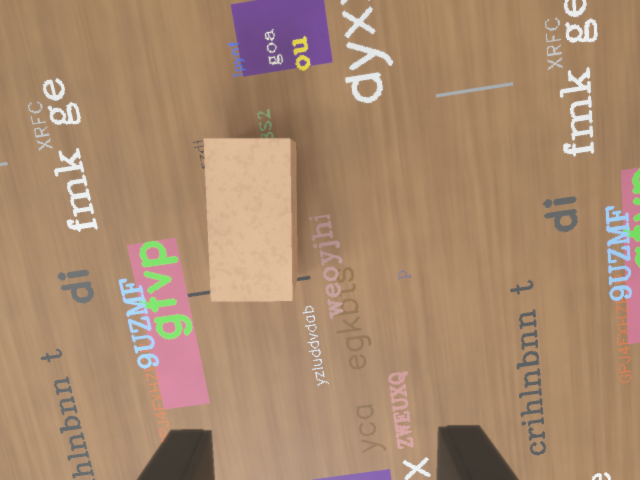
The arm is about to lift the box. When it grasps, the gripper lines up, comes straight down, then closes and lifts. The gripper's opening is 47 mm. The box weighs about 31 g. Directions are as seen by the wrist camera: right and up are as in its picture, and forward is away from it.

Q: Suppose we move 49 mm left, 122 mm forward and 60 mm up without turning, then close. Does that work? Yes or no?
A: No

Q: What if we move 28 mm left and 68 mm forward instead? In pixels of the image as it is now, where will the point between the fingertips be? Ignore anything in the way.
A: [244, 375]

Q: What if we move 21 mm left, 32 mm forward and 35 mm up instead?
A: [248, 287]

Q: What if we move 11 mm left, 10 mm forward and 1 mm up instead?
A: [275, 445]
